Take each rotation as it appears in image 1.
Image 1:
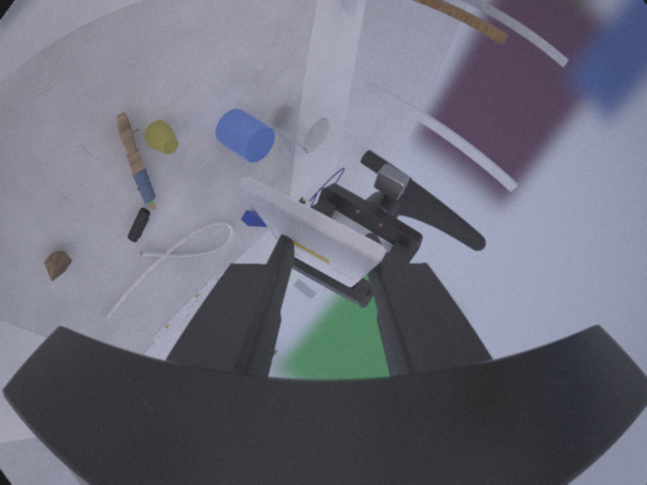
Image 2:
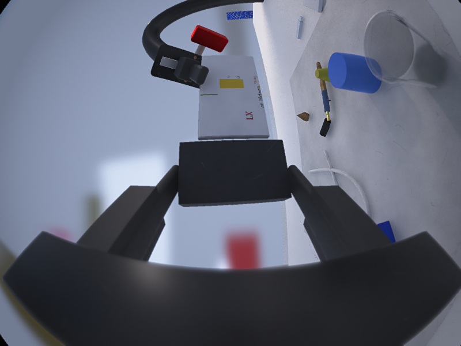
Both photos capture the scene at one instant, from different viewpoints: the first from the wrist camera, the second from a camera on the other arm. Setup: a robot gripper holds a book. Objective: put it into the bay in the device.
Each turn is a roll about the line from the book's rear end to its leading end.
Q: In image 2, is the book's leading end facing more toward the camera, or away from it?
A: toward

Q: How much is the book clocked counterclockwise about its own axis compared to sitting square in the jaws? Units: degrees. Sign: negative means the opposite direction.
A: -29.3
